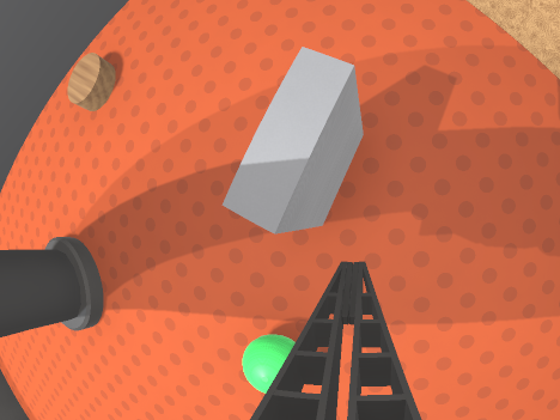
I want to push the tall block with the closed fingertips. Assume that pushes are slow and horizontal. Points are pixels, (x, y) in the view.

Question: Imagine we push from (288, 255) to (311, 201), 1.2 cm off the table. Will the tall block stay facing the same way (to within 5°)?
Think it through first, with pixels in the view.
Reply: In the view, it goes mostly up.
The center of mass is at (313, 159). Projected to the push's height, it's at (325, 170).
The push's line passes through the center of mass.
Pushing up, through the center of mass, slides it with almost no turn.
Answer: Yes
